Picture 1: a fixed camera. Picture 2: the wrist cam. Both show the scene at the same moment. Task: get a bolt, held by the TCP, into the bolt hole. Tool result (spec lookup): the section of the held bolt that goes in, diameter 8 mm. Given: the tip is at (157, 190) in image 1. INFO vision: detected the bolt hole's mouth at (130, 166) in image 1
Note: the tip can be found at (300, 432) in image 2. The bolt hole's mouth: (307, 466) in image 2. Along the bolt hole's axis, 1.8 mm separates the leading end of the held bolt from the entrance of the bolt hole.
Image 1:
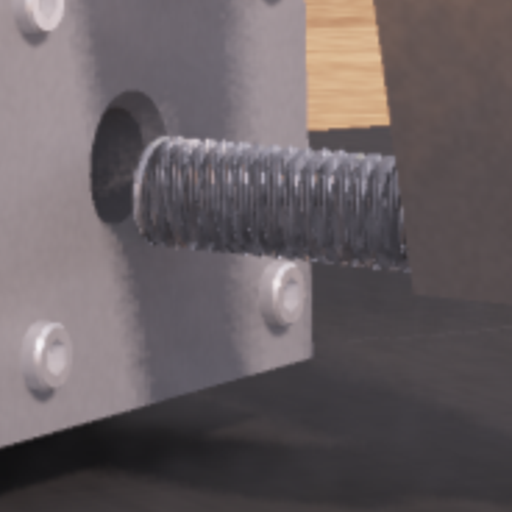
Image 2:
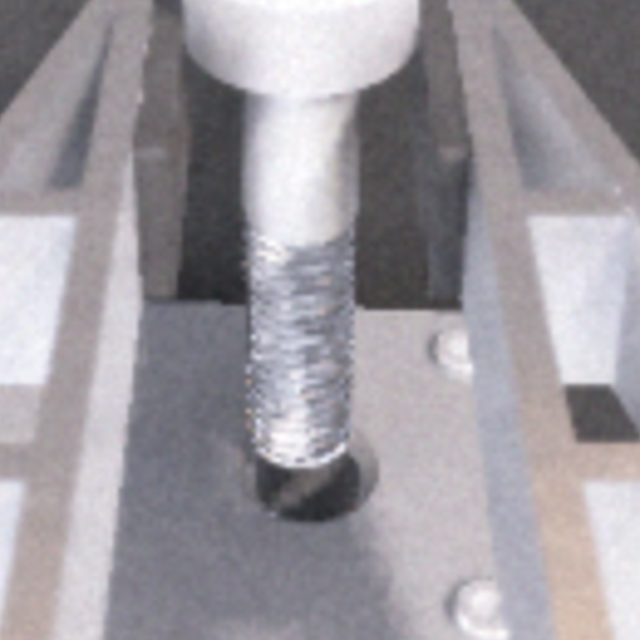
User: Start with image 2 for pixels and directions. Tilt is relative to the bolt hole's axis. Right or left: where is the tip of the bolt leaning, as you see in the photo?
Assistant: right

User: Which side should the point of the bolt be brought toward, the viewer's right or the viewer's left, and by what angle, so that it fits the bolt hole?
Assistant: The viewer's left, 2°

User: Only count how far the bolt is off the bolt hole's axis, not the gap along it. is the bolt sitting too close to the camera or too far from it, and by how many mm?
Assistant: too far from the camera, 1.7 mm

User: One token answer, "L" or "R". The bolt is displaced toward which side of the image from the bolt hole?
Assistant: L

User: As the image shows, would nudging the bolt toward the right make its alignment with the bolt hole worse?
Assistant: No

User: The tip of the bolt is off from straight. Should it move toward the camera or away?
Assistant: away

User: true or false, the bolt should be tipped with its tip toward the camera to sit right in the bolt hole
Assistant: false
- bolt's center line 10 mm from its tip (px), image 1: (284, 202)
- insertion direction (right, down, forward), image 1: [-0.81, -0.01, 0.58]
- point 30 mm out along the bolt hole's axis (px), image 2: (322, 148)
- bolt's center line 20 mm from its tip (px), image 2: (300, 220)
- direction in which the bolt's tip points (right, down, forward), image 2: [0.00, 0.88, 0.48]
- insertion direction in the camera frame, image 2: [-0.03, 0.86, 0.52]
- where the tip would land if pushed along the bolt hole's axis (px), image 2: (299, 448)
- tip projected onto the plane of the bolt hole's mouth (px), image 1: (135, 189)

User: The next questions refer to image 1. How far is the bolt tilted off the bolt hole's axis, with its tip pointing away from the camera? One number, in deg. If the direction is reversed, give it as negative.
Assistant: -2

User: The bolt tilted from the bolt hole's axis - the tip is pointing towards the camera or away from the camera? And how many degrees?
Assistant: 2° towards
